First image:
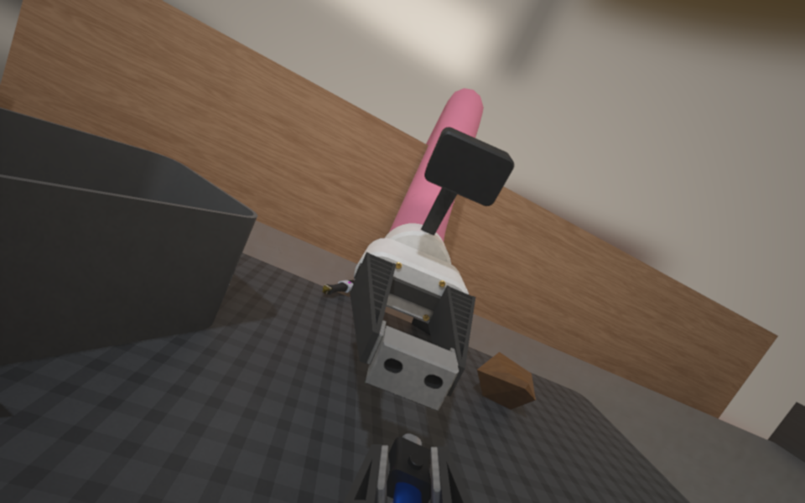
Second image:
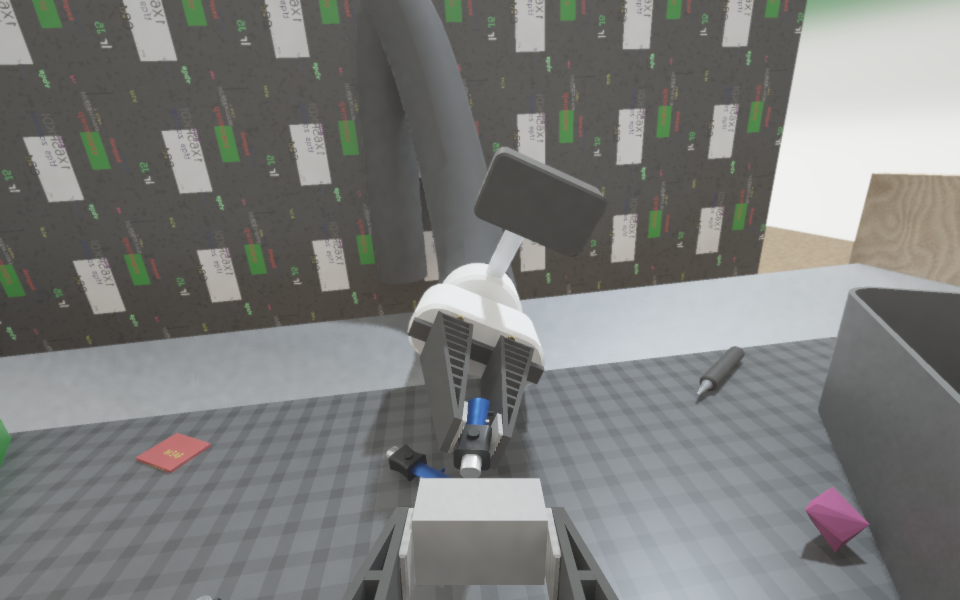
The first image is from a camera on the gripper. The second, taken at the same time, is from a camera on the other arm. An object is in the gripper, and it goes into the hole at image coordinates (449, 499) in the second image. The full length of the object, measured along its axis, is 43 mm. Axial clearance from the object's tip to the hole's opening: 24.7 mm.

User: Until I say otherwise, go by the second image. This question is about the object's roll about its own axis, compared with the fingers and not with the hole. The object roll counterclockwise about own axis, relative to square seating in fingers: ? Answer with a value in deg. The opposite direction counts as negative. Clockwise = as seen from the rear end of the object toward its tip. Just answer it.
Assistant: -23
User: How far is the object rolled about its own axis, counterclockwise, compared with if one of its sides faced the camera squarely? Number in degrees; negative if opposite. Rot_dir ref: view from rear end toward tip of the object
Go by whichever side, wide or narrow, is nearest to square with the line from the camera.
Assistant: -7
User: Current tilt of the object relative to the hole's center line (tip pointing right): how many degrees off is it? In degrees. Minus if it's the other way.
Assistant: -4
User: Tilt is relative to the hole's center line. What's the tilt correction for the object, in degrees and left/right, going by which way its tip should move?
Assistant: 4° right
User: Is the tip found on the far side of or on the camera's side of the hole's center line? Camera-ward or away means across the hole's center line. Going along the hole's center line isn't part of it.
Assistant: far side
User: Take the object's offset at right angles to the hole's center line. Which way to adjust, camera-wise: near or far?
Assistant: Near.
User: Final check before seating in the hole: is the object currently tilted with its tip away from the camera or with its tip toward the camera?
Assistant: It is tilted with its tip 5° away from the camera.
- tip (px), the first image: (411, 441)
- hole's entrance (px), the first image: (433, 381)
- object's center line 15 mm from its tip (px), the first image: (409, 473)
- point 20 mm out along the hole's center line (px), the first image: (436, 414)
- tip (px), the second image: (470, 473)
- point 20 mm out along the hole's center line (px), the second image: (453, 456)
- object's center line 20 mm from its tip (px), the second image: (474, 436)
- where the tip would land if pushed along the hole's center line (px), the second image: (468, 529)
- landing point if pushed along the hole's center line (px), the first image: (411, 397)
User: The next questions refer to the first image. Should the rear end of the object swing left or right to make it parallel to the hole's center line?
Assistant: right
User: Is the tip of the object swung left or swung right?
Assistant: It's swung right.
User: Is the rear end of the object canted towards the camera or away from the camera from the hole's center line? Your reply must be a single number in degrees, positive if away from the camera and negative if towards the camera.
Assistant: -6
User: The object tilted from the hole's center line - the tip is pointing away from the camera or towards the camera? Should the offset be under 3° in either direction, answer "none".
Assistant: away
